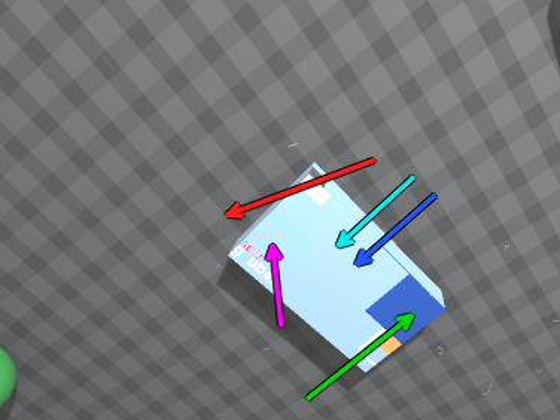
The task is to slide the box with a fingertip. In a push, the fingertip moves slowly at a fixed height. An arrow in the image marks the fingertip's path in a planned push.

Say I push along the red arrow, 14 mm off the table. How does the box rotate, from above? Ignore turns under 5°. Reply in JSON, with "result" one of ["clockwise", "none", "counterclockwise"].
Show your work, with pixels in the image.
The push goes from [373, 160] to [228, 214].
In the image, it goes mostly left.
The center of mass is at [341, 274].
The push's line passes above the center of mass.
Pushing left, above the center of mass, turns it counterclockwise.
Answer: {"result": "counterclockwise"}
